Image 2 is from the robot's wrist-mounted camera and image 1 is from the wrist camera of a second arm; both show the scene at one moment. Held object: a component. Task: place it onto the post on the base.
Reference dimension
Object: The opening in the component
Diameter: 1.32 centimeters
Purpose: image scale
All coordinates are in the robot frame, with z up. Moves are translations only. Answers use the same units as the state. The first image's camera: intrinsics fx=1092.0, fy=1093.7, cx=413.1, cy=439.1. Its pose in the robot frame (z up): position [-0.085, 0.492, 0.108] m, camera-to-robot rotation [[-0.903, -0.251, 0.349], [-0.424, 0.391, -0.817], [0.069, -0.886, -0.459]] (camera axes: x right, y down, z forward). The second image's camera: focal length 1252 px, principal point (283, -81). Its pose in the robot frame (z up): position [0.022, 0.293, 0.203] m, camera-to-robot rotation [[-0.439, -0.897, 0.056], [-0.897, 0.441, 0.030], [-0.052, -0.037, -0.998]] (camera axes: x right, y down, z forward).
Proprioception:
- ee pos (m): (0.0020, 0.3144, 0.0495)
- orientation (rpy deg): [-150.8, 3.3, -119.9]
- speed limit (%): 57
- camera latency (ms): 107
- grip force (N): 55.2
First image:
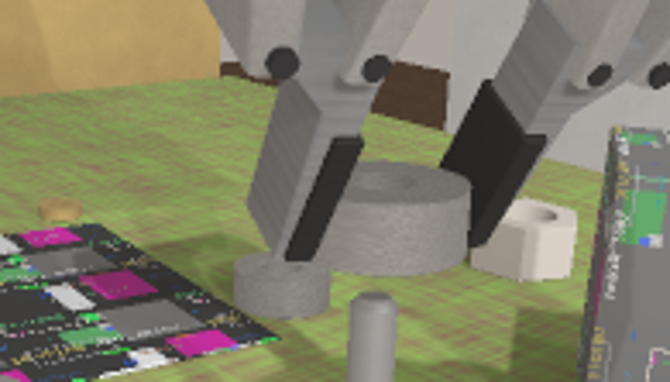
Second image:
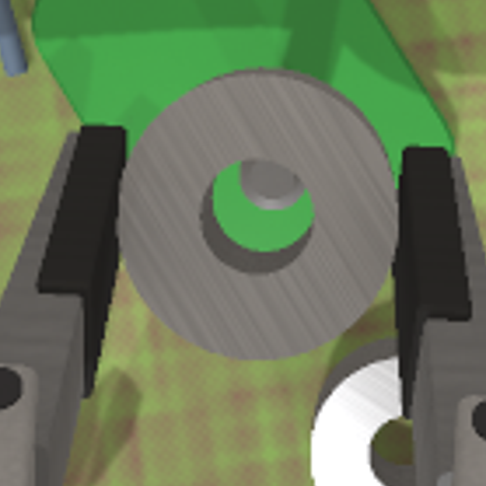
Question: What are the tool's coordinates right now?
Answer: (0.0020, 0.3144, 0.0495)
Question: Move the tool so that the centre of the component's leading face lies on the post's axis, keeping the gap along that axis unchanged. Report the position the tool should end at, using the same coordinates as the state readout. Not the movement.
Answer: (0.0027, 0.3136, 0.0495)
